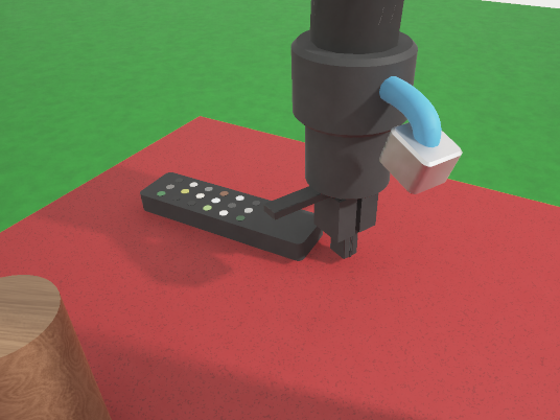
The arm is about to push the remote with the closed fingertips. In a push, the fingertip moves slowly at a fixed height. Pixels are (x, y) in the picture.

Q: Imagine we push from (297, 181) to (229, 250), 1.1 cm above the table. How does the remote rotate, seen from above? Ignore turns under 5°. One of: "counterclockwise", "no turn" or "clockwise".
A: clockwise
